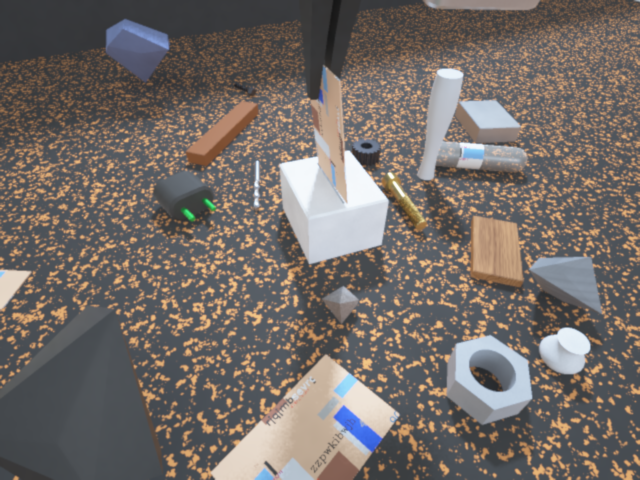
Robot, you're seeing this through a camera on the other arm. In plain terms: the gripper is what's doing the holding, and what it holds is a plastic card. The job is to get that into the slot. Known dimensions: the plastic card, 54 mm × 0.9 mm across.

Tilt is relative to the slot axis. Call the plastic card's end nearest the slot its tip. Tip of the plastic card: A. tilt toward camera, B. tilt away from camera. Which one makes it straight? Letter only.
A
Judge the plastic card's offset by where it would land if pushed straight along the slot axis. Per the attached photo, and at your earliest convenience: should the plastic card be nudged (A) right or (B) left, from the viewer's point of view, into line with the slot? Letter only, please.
B
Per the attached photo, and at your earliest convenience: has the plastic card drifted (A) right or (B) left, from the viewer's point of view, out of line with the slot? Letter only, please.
A
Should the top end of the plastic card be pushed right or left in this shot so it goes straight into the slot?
Right.
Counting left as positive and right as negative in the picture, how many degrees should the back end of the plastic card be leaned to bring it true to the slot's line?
-6°
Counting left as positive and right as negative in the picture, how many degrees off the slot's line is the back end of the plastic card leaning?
6°
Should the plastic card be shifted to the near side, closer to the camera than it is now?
No
